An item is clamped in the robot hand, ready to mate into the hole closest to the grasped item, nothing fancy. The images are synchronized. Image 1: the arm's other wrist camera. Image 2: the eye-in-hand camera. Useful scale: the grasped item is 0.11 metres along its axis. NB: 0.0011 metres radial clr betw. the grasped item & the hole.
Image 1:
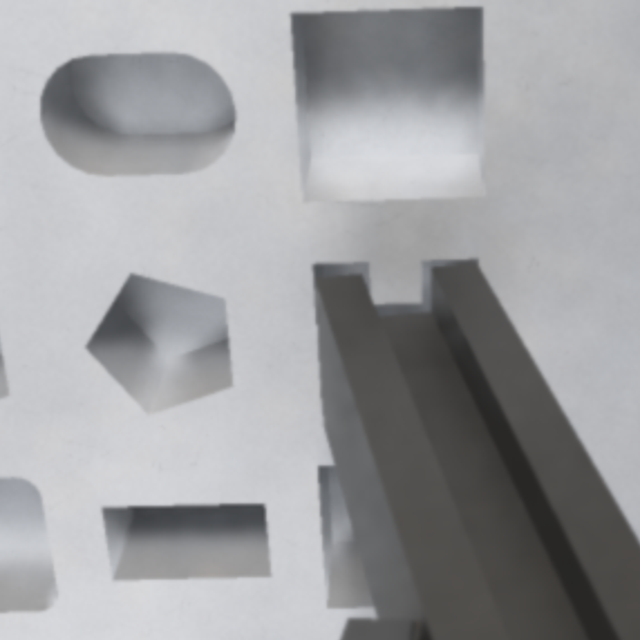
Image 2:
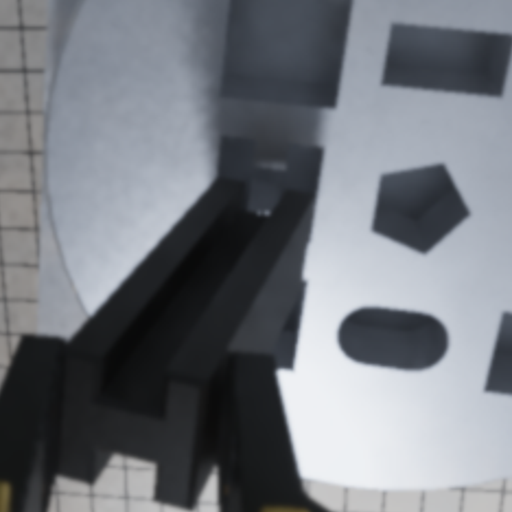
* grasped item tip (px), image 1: [397, 342]
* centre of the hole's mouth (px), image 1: [397, 338]
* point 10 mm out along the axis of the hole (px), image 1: [397, 361]
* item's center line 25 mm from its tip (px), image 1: [425, 411]
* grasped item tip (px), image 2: [260, 231]
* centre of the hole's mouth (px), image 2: [266, 190]
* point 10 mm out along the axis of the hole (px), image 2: [264, 203]
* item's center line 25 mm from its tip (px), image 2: [238, 264]
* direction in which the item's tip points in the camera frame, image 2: [0.33, -0.35, 0.88]
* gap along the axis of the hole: 15.8 mm
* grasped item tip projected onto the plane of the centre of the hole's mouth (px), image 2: [262, 209]
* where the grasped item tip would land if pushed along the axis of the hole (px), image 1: [397, 307]
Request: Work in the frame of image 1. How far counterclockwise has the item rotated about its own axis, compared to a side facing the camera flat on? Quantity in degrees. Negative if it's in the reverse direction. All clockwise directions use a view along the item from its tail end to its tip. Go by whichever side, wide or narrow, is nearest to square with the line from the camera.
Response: -19
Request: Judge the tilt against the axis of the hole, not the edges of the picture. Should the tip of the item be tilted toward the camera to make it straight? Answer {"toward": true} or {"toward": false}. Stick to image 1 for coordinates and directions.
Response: {"toward": false}
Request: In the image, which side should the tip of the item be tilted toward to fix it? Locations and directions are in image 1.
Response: Right
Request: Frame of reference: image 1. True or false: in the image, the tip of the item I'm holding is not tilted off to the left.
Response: False
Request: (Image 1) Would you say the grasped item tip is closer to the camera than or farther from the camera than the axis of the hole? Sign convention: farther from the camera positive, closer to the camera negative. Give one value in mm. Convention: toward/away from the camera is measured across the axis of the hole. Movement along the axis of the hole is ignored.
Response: -5.7
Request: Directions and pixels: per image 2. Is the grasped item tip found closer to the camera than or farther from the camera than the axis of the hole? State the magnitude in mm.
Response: 5.7 mm farther
